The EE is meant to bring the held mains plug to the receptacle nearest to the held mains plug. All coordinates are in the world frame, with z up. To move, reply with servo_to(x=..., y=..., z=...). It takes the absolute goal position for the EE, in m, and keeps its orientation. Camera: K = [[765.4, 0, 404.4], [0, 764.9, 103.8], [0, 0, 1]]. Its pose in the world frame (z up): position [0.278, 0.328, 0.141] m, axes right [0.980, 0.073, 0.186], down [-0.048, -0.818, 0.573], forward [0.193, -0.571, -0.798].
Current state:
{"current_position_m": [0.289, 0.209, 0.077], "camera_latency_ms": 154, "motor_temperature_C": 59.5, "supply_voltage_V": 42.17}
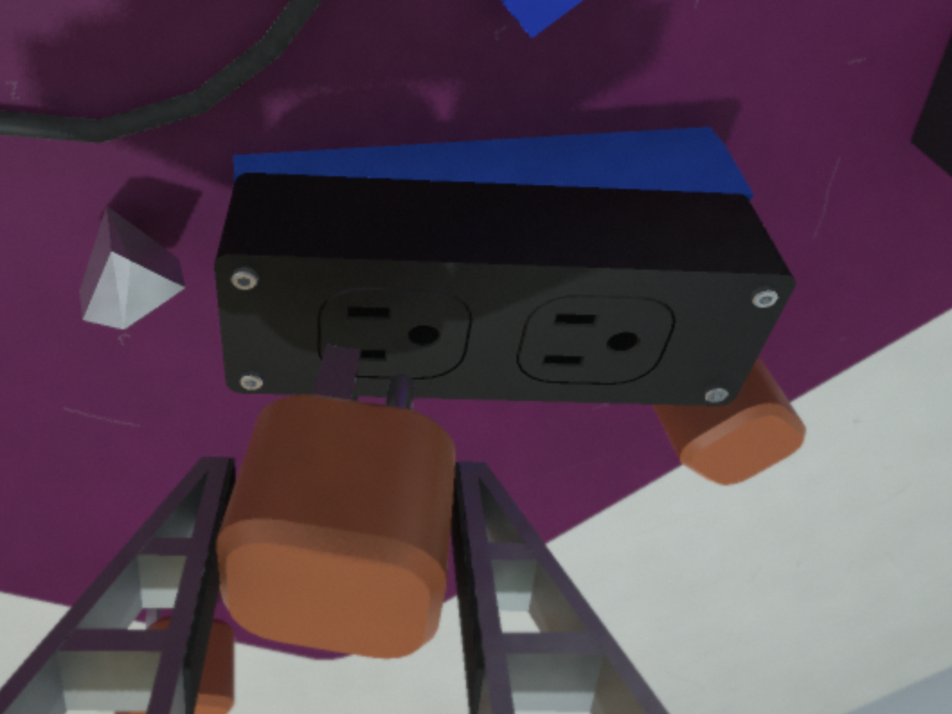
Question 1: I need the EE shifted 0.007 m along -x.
servo_to(x=0.282, y=0.209, z=0.077)
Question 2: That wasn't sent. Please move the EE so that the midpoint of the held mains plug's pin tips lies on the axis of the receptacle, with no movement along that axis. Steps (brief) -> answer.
Now at [0.289, 0.209, 0.077]
Move by [0.004, -0.004, 0.001]
x: 0.289 + 0.004 = 0.293
y: 0.209 - 0.004 = 0.205
z: 0.077 + 0.001 = 0.078
Answer: servo_to(x=0.293, y=0.205, z=0.078)
